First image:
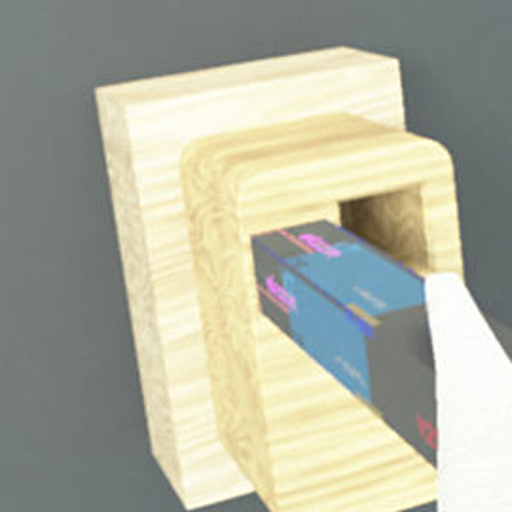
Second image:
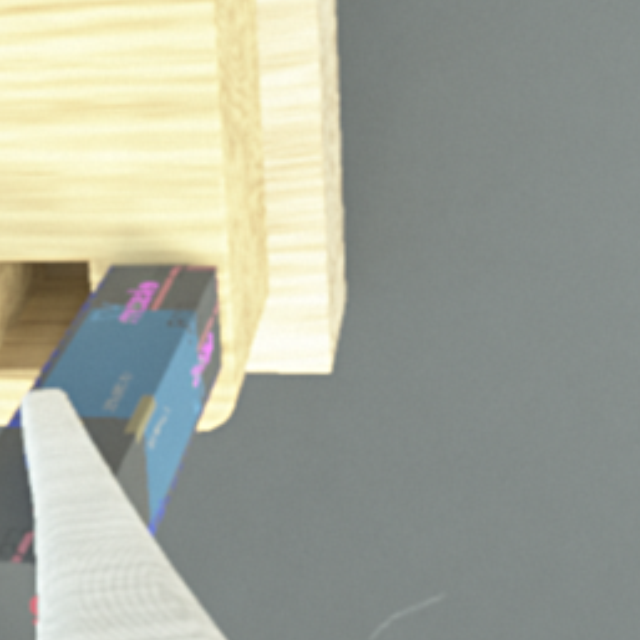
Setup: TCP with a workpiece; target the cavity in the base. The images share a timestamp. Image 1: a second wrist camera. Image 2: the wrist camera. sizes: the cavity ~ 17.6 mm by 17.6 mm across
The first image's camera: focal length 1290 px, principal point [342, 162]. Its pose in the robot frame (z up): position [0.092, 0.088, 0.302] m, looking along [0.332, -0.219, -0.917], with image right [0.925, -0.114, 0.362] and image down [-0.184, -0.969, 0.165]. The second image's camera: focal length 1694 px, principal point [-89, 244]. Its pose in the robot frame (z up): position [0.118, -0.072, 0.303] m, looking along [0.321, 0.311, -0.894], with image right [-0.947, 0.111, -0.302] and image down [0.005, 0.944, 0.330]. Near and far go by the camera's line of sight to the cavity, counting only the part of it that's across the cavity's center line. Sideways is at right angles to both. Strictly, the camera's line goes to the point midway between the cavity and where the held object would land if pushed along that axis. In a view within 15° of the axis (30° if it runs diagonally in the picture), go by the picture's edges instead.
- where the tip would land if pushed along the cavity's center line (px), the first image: [291, 264]
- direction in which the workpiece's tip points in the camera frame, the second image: [0.32, -0.31, 0.90]
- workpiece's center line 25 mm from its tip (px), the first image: [342, 301]
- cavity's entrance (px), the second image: [34, 319]
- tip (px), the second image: [167, 314]
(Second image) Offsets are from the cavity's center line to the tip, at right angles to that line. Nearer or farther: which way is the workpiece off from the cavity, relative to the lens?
Nearer
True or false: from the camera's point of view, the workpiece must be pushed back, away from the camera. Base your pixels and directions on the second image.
True
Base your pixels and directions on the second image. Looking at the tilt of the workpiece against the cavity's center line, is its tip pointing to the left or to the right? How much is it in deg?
1° right
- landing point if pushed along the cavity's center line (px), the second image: [167, 313]
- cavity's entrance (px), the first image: [386, 237]
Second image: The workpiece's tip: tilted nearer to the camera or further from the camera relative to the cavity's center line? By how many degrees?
0°
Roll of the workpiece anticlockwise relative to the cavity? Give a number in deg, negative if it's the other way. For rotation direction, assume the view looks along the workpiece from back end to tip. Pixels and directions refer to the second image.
0
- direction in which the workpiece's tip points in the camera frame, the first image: [-0.38, -0.18, 0.91]
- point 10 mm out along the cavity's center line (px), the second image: [17, 345]
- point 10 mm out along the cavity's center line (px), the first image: [407, 249]
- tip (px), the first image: [292, 264]
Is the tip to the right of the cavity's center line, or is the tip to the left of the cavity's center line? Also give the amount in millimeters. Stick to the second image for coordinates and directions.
16 mm right
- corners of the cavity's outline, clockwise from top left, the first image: [339, 203], [423, 185], [432, 271], [349, 290]
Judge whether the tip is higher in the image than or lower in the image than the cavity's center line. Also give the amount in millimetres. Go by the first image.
3 mm lower
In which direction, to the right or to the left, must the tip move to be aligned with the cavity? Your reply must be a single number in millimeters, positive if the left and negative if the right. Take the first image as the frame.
-19
